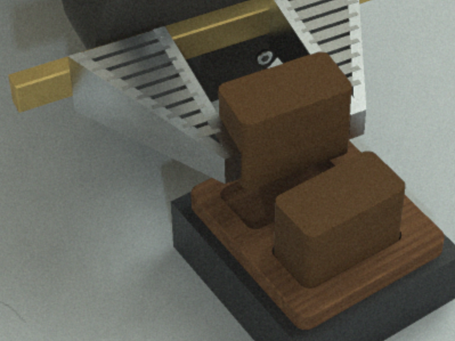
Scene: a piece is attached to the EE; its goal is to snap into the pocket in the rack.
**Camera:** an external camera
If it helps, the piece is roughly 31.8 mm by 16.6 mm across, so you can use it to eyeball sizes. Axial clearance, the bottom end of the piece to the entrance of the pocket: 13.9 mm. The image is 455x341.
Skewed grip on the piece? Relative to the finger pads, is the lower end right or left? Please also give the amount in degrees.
0 degrees
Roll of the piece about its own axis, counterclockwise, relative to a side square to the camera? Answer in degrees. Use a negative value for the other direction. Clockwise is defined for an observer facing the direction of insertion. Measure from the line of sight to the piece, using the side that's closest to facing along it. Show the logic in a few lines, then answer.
Across its lower end, its midline runs from (230, 170) to (336, 132)
Square to the camera, that would run from (224, 150) to (343, 152)
So it's rolled about 28° counterclockwise
=> 28
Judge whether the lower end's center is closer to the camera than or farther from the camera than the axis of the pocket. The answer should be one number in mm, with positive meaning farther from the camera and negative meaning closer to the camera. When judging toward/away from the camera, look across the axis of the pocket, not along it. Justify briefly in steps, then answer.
Lower end at (284, 151), pocket at (283, 186)
Gap along the axis ≈ 13.9 mm
Pushed straight in, it lands at (283, 186)
Its miss has a component of 0.0 px farther from the camera
Scale that way ≈ 2.68 px/mm
Offset = 0.0 / 2.68 = 0.0 mm
=> 0.0
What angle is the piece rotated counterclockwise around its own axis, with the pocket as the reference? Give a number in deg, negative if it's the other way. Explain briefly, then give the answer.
Across its lower end, its midline runs from (230, 170) to (336, 132)
Matched to the pocket, that would run from (235, 176) to (331, 127)
So it's rolled about 8° clockwise
=> -8
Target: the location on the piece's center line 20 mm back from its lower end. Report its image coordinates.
(285, 97)
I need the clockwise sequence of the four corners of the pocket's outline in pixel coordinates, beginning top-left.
(215, 192), (312, 143), (350, 181), (252, 232)
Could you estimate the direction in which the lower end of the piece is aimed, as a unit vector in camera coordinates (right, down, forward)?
[-0.03, 0.67, 0.74]
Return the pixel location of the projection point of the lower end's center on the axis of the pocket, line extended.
(284, 151)
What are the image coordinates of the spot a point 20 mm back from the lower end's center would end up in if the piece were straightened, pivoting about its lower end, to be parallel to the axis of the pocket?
(285, 97)
